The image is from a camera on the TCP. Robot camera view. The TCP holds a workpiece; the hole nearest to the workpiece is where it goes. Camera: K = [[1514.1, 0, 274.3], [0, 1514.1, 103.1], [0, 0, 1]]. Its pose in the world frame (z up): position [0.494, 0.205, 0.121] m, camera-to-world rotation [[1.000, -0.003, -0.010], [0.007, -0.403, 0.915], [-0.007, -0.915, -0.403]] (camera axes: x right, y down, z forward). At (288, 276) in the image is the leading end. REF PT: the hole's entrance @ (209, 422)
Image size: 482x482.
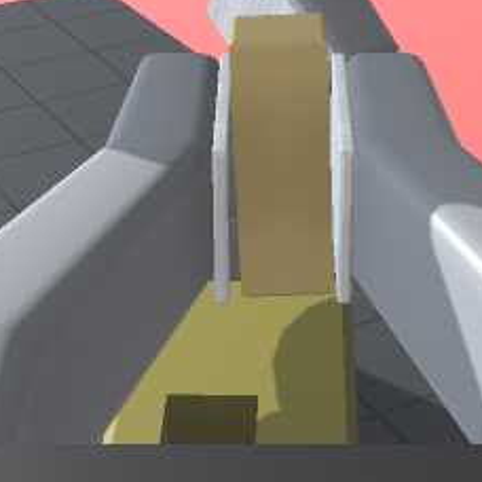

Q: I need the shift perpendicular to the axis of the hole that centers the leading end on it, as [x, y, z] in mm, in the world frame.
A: [-9.3, -1.4, 0.0]
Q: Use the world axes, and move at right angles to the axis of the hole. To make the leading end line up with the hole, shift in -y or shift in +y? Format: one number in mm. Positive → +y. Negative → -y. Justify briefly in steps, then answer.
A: Move right ≈ -9.4 mm, along [1.00, 0.03, 0.00]
Move away from the camera ≈ -1.1 mm, along [-0.03, 1.00, 0.00]
y: -9.4 × 0.03 + -1.1 × 1.0 = -1.4 mm
So: -1.4
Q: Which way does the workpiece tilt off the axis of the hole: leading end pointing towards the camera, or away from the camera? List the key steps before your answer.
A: If it were straight, the workpiece would be seen about 60° from end-on
It's seen about 64° from end-on
Its top leans 64 - 60 = 4° away from the camera, so its leading end points towards the camera
So: Towards
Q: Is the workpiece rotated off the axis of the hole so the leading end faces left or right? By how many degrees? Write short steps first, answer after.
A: Leading end at (288, 276)
20 mm back along its center line: (281, 112)
If it were straight, that would be at (287, 117)
The difference has a component of 5.6 px left
At about 9.15 px/mm, that's 5.6 / 9.15 = 0.6 mm
Its top leans asin(0.6 / 20) = 2° that way, so its leading end points right
So: Right, 2°
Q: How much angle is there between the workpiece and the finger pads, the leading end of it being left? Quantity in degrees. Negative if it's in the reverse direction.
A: -2
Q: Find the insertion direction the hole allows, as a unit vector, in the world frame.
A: [0.00, 0.00, -1.00]
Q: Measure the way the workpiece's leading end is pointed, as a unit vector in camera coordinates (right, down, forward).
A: [0.04, 0.94, 0.34]
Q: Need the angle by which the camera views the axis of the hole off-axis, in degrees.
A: 54°
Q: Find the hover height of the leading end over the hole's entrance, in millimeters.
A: 18.9 mm
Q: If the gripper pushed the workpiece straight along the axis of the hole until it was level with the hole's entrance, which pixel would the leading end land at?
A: (288, 415)
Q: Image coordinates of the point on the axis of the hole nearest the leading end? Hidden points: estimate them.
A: (205, 283)
